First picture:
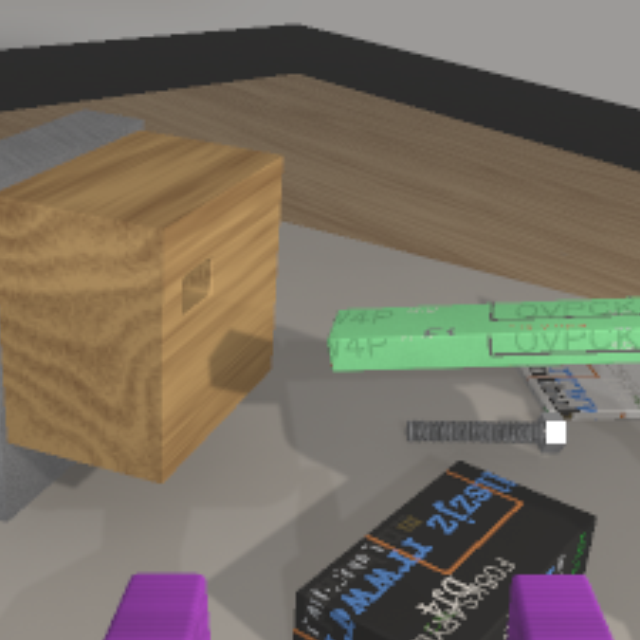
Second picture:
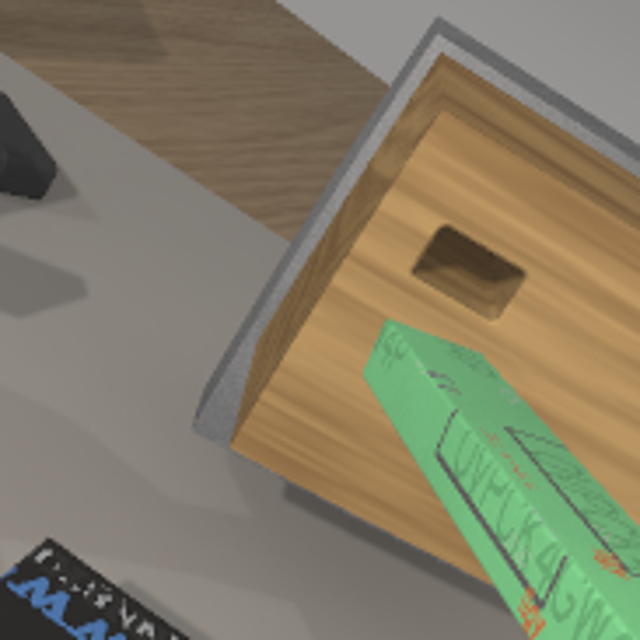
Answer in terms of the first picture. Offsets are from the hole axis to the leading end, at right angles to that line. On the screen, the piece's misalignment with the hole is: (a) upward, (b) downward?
(b) downward

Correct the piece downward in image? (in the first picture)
No

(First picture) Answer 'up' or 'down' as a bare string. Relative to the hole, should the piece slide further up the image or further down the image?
up

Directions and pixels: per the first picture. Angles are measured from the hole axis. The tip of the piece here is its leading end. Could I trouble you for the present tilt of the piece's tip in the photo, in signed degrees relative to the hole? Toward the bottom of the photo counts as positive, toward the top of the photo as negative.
+14°

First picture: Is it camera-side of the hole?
Yes.

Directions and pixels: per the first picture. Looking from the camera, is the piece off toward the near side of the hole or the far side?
Near side

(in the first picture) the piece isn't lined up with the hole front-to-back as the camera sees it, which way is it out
forward, toward the camera

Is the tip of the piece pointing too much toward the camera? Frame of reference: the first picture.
Yes

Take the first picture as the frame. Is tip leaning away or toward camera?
toward

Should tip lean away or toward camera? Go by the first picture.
away
